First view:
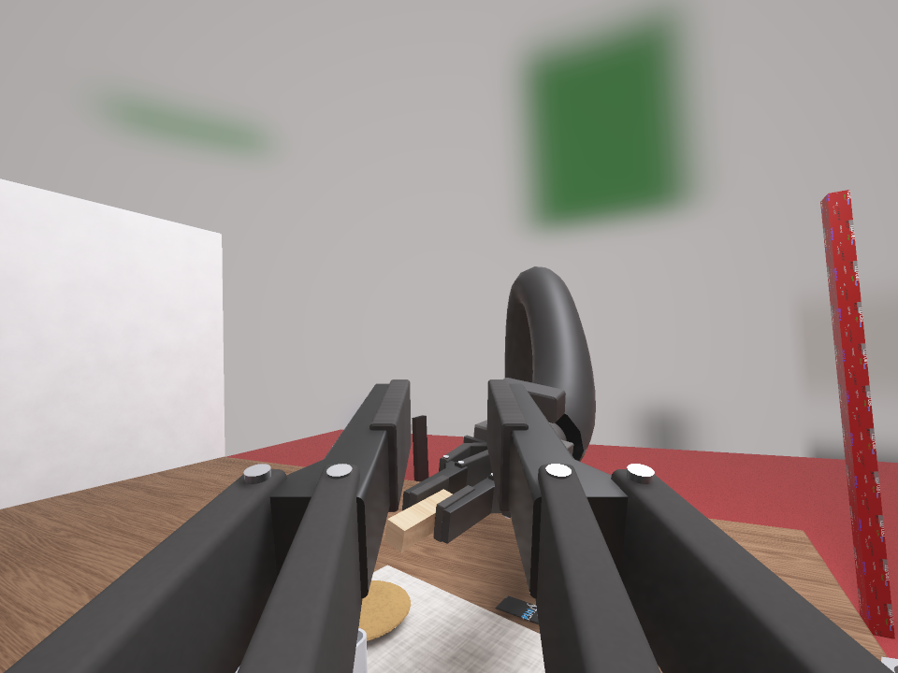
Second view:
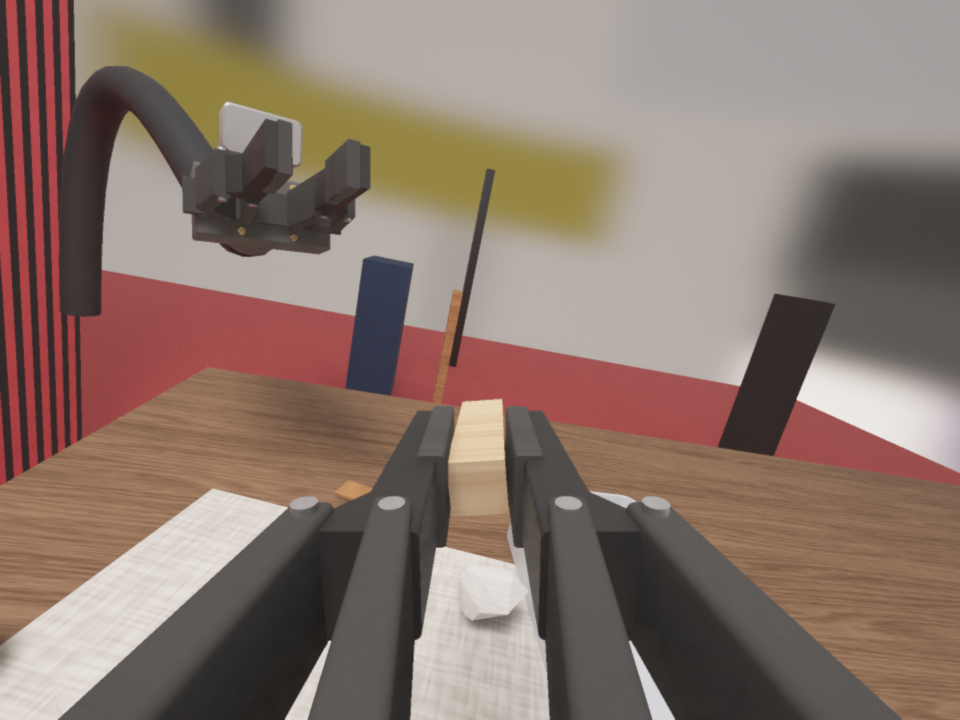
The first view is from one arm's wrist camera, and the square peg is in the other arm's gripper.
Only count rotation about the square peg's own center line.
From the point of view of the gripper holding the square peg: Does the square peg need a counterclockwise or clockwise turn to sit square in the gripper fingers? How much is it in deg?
4.8° clockwise
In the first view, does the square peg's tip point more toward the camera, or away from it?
Toward
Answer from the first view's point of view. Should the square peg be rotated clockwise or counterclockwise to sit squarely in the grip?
Counterclockwise
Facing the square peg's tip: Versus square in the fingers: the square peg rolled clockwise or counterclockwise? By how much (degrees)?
4.8° clockwise
